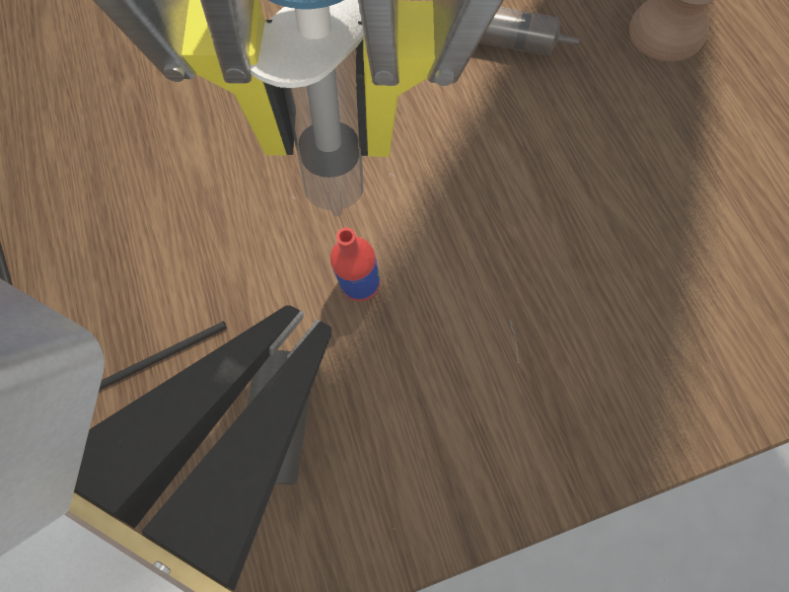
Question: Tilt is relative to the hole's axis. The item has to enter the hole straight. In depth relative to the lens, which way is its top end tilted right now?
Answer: Away from the lens
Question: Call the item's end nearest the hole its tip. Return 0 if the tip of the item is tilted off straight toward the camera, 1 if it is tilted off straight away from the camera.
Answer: 0
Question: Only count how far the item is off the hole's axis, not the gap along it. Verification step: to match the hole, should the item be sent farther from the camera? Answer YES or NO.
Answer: YES
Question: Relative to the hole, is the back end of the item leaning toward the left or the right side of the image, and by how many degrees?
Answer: Toward the right side, 7 degrees
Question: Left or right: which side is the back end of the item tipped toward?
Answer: Right
